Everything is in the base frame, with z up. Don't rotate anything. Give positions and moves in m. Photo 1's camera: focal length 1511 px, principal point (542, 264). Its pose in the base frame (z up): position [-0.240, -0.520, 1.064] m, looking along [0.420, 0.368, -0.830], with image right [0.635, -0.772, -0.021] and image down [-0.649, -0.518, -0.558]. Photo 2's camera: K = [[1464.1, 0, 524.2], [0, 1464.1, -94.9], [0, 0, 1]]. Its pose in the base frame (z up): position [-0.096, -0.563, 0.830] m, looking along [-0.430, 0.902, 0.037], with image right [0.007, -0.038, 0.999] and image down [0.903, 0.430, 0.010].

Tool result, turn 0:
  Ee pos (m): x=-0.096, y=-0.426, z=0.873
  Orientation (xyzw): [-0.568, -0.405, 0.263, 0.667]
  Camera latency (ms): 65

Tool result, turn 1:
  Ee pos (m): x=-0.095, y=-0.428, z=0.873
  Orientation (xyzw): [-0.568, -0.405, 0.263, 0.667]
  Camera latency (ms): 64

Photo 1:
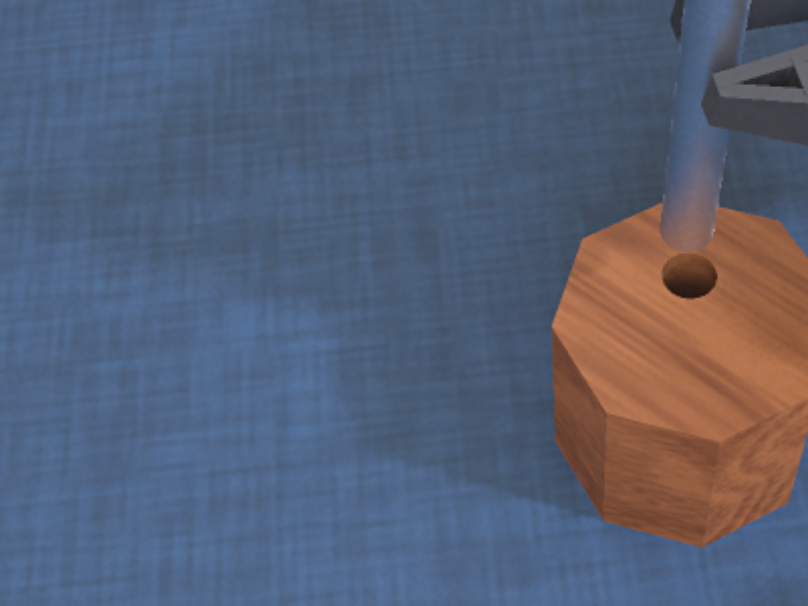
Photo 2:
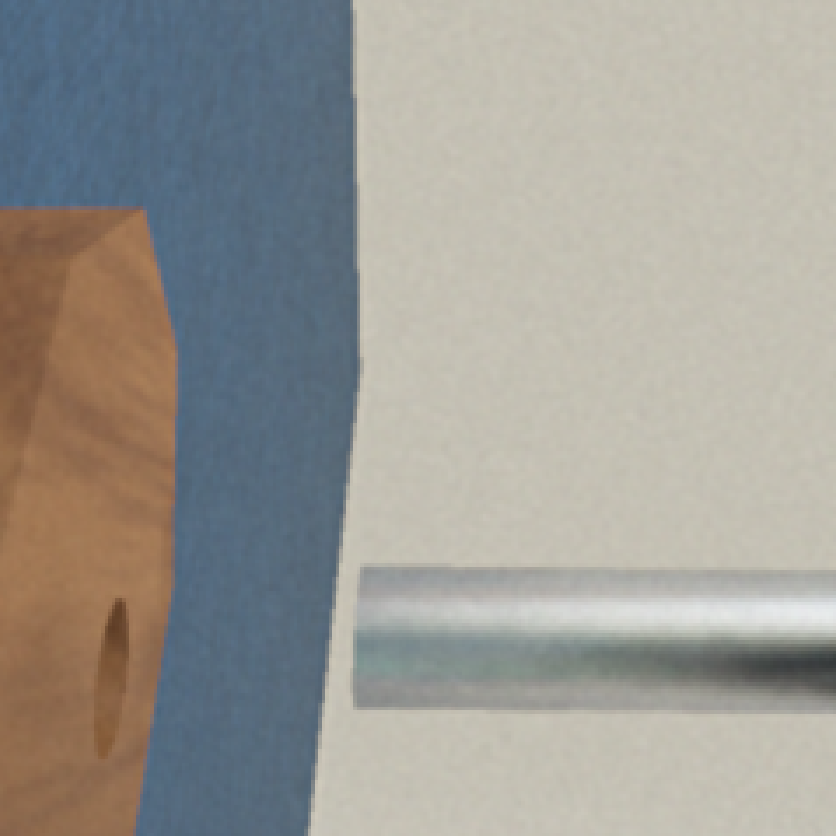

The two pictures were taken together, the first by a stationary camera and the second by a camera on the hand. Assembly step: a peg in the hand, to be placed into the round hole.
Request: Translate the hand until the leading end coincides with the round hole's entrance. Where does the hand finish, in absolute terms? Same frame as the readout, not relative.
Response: x=-0.092, y=-0.428, z=0.853
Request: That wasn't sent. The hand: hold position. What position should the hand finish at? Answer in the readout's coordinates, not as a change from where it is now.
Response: x=-0.095, y=-0.428, z=0.873
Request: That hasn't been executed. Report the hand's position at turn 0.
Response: x=-0.096, y=-0.426, z=0.873
